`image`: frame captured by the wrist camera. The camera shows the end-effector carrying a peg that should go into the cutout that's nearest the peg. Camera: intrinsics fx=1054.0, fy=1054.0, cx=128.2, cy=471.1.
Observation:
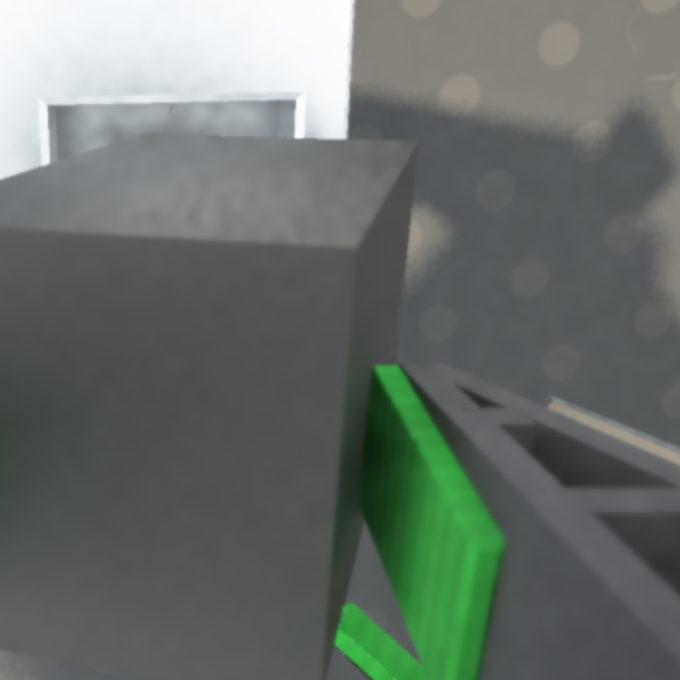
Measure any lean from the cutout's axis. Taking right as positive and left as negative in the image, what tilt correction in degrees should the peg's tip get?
-17°

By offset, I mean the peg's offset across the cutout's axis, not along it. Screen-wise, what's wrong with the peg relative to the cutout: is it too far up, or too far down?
It's too far down on the screen.

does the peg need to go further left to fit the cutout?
yes

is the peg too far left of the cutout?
no
